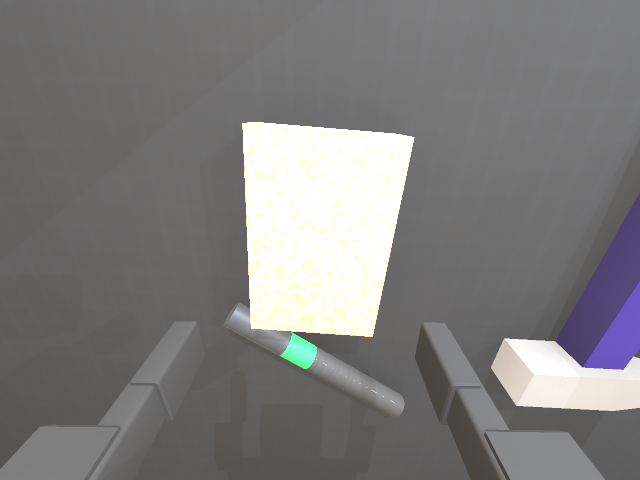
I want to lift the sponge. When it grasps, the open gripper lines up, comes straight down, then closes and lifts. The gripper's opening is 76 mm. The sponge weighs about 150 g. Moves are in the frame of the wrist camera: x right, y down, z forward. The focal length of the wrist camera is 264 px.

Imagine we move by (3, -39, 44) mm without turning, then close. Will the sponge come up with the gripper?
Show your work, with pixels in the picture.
Open fingertips: (246, 232) and (392, 232)
Their height above the table: 11 mm
Way in: clear.
The fingers overlap it by 17 mm from their tips.
Width at the pads: 66 mm
Once gripped, the pads press on it about 5° from head-on.
Weight: about 150 g
Center of mass: (319, 236), 1 mm horizontally from the middle of where it's gripped
The pads can hold that.
Answer: Yes

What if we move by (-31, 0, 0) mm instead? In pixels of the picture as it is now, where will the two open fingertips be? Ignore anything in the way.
(115, 339) and (330, 340)

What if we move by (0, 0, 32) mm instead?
(232, 314) and (392, 314)

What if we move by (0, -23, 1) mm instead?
(202, 275) and (416, 275)

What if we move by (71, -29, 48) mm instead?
(373, 251) and (517, 251)

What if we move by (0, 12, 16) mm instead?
(219, 352) and (402, 354)

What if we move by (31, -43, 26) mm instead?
(294, 222) and (464, 222)

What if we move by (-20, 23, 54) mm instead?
(210, 344) and (346, 345)

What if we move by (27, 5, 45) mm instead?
(292, 317) and (437, 318)
